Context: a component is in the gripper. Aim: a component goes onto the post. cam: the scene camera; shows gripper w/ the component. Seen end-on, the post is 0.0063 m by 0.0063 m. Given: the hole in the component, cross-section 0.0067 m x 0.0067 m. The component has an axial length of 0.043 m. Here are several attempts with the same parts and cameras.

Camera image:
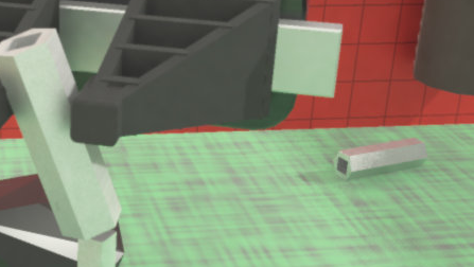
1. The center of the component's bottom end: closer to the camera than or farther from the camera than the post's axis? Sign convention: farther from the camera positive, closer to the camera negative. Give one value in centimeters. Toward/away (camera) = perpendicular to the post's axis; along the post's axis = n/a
-0.23
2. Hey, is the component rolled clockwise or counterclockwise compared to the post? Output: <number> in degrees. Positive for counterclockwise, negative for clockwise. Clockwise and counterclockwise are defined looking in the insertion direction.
18
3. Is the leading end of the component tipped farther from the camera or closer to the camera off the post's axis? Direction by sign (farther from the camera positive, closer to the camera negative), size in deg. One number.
2
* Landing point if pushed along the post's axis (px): (92, 237)
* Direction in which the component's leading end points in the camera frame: [0.33, 0.86, 0.39]

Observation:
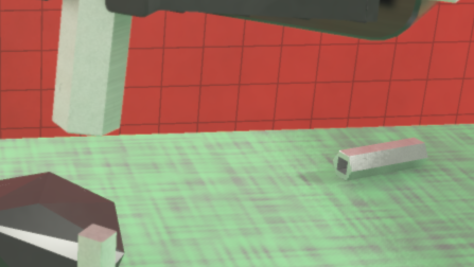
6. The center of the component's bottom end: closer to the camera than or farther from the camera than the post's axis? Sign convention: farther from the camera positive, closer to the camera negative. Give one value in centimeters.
-0.17
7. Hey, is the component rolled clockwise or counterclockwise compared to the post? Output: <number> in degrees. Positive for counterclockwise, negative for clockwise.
-1
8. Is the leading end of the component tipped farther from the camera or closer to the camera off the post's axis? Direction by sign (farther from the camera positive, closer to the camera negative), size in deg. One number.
-2
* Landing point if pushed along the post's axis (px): (82, 236)
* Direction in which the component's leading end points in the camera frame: [-0.09, 0.93, 0.35]

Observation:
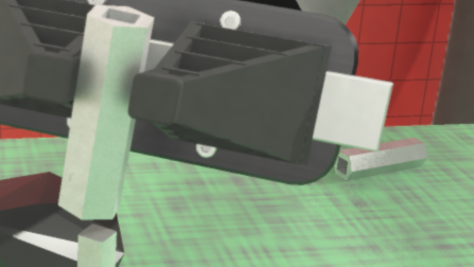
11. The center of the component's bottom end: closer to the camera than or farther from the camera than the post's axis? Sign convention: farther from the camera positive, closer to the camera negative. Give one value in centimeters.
0.03
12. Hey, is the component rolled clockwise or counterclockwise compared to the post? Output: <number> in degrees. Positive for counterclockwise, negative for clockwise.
18
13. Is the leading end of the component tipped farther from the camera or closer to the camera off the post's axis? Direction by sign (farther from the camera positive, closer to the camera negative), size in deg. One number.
3
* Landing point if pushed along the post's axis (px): (88, 232)
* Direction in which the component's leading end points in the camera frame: [-0.14, 0.90, 0.42]

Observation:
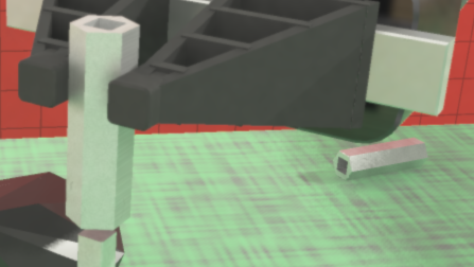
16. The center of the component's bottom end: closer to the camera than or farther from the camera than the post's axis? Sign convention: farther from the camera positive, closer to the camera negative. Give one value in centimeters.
0.00
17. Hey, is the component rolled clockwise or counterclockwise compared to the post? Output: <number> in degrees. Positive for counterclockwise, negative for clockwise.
0
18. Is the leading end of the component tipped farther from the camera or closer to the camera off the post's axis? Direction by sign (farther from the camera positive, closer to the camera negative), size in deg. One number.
0
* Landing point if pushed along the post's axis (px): (97, 233)
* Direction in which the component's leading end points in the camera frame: [-0.02, 0.92, 0.38]

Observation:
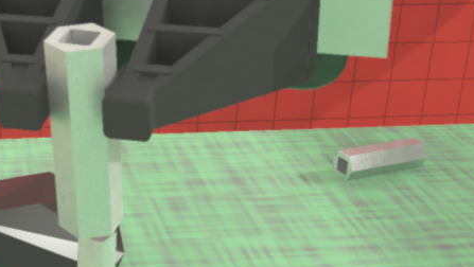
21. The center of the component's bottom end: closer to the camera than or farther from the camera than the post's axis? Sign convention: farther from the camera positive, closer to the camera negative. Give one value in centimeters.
-0.23
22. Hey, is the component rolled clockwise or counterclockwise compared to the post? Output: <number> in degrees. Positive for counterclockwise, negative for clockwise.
10
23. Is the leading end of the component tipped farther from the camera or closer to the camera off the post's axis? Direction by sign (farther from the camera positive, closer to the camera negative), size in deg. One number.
7
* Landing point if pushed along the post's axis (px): (90, 237)
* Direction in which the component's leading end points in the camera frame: [0.06, 0.87, 0.49]
